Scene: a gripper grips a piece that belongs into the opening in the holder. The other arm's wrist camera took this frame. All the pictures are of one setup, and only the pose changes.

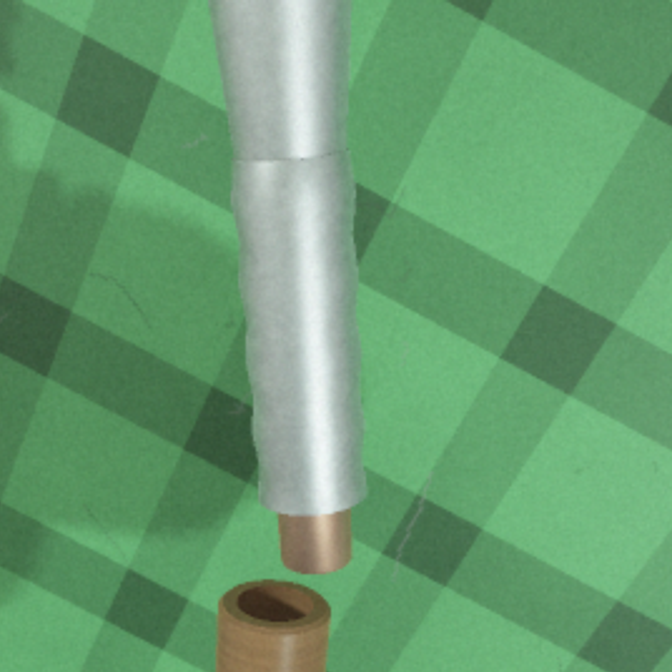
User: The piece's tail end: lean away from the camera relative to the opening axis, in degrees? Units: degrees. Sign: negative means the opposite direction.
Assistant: -0.5

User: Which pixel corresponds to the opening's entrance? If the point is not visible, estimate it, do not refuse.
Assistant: [275, 603]

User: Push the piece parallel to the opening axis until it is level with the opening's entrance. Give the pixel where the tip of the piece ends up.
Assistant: [313, 605]

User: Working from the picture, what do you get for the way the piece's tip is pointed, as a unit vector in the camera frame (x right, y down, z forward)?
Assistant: [0.08, 0.88, 0.46]

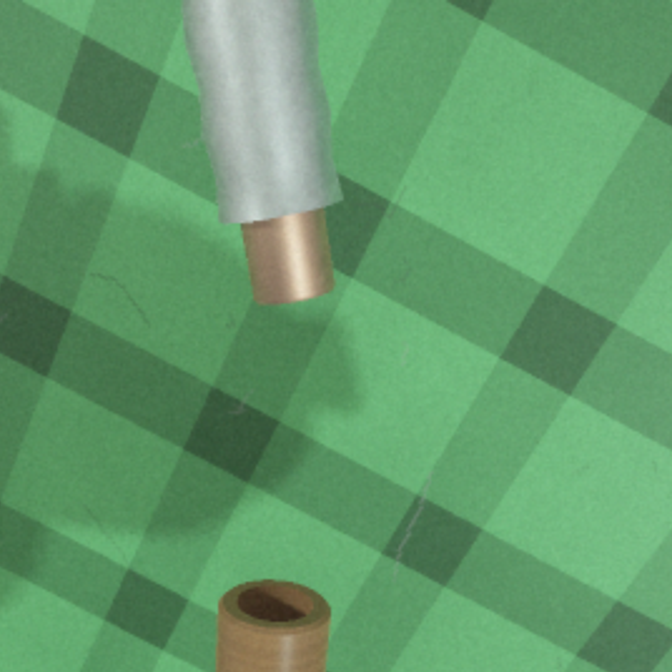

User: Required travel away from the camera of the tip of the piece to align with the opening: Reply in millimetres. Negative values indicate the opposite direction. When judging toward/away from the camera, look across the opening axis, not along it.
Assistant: 1

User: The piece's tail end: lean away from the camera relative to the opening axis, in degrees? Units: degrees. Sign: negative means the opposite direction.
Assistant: 1.8

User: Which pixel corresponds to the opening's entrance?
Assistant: [275, 603]

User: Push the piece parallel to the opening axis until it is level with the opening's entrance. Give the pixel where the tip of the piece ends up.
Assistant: [273, 610]

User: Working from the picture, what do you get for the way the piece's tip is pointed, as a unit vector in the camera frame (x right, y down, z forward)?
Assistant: [0.18, 0.89, 0.42]

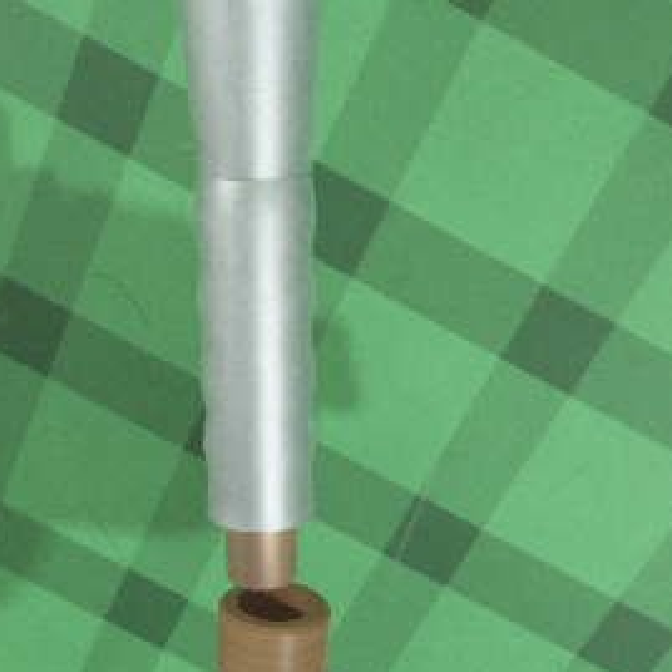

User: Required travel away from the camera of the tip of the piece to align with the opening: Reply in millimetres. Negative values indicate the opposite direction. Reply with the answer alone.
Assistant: 0

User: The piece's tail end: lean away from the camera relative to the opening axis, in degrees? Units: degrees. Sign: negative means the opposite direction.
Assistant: 0.2

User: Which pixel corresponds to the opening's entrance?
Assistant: [275, 603]

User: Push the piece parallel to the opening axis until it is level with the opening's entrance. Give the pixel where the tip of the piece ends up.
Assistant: [260, 603]

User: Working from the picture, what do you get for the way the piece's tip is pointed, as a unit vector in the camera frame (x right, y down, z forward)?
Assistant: [0.02, 0.89, 0.46]
